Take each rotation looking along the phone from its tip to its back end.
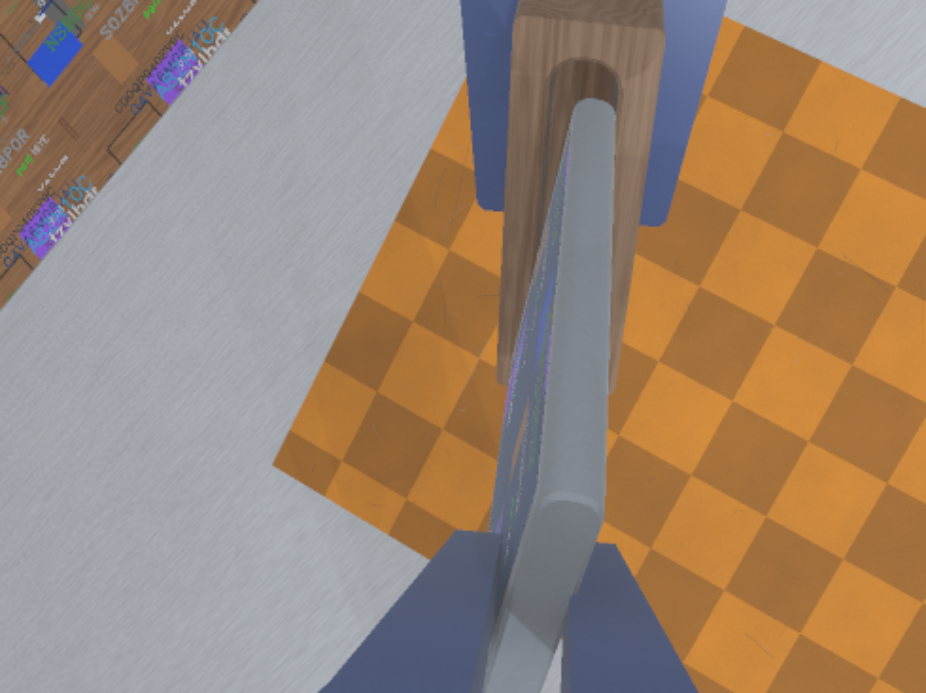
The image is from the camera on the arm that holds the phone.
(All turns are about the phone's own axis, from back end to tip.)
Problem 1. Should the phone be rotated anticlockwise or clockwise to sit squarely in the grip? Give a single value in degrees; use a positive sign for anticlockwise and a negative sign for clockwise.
-8
